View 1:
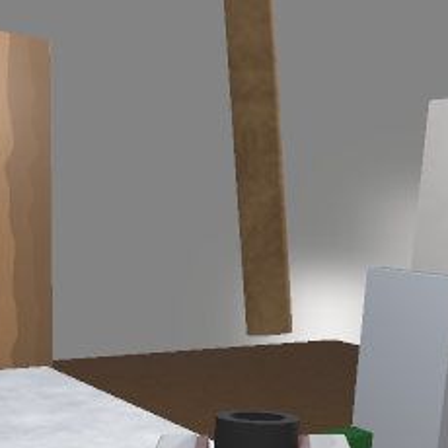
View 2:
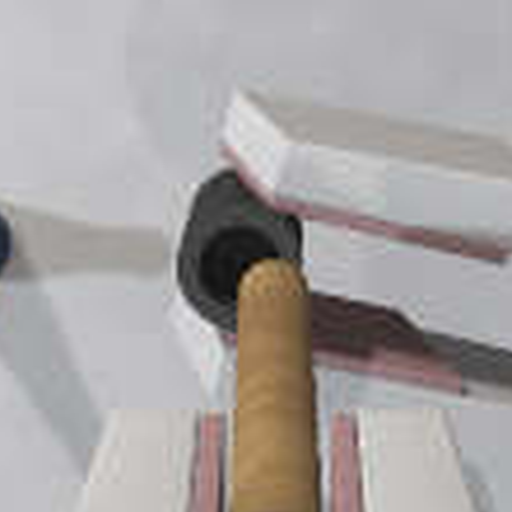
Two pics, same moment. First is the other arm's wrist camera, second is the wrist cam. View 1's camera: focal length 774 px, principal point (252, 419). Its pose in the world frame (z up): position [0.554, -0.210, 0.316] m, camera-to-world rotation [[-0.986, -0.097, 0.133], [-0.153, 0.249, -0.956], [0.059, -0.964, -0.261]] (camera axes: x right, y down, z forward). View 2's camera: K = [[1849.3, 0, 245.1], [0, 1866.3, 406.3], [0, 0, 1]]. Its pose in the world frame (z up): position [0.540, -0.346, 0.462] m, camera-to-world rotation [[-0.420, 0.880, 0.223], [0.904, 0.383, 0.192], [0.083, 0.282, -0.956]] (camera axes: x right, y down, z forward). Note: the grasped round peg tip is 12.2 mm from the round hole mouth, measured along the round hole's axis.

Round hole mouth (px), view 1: (257, 416)
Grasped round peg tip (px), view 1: (269, 333)
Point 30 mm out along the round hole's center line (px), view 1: (268, 203)
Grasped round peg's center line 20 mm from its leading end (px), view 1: (260, 183)
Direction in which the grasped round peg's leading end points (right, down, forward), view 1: [0.07, 0.98, 0.20]
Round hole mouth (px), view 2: (240, 267)
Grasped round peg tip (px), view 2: (274, 293)
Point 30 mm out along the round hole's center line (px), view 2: (231, 340)
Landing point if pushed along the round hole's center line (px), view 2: (275, 267)
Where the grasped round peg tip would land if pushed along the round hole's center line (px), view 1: (265, 420)

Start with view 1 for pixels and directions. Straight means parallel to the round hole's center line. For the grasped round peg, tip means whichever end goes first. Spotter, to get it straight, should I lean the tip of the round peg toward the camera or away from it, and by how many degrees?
Toward the camera, 2.5°

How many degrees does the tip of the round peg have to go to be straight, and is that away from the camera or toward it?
2.5°, toward the camera

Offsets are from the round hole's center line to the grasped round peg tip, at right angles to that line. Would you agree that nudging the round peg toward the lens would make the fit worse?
Yes

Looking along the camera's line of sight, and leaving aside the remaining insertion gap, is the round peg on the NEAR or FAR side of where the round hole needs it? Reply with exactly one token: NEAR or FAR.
NEAR

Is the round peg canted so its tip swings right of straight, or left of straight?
Right

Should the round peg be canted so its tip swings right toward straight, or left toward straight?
Left

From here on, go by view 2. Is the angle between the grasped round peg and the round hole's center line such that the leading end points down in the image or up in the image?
Up

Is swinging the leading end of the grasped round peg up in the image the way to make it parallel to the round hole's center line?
No

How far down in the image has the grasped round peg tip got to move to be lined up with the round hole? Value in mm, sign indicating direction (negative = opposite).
0.1

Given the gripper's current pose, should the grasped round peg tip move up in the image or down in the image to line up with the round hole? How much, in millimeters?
0.1 mm down

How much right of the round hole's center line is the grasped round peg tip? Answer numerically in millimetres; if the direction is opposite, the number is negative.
3.4

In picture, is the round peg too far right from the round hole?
Yes
